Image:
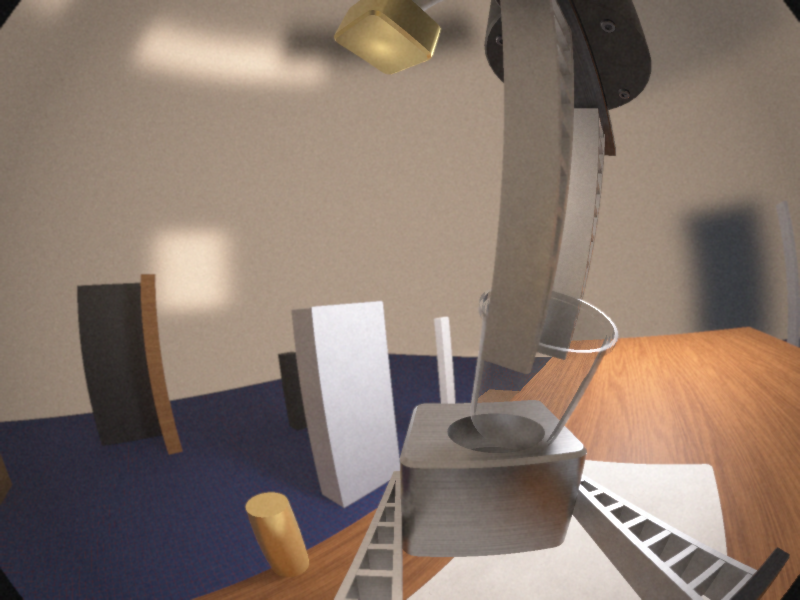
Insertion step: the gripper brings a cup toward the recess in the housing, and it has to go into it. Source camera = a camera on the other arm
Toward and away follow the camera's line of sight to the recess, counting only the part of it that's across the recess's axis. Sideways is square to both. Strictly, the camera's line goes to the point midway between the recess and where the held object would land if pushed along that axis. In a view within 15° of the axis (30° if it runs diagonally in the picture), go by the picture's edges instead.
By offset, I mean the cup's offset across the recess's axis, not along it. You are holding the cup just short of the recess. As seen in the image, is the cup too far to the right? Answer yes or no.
Yes

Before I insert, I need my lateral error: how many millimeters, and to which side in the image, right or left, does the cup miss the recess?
6.4 mm, right

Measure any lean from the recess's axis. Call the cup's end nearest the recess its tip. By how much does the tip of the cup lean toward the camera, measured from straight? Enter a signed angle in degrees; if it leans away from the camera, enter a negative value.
-22°

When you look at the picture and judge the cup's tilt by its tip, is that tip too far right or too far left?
The tip is too far left.

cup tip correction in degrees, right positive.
12

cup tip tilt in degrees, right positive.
-12

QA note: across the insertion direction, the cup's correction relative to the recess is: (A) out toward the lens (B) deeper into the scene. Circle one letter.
B
